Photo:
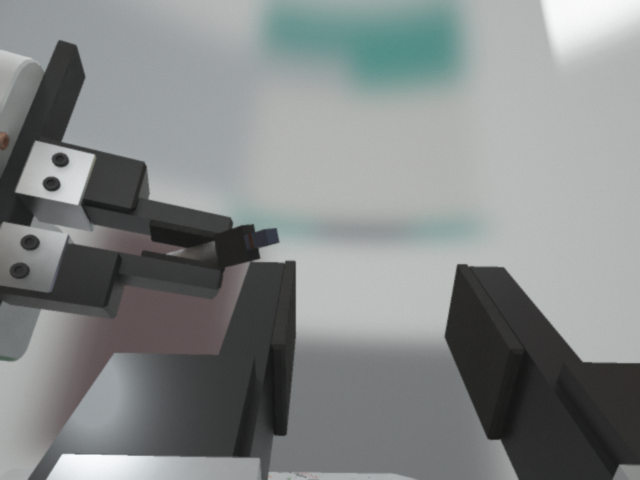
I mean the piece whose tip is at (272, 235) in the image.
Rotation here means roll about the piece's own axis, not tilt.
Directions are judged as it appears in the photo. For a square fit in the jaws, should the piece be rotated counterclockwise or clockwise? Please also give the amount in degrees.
24° clockwise
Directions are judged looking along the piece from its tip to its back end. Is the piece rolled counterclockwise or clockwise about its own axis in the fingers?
Counterclockwise
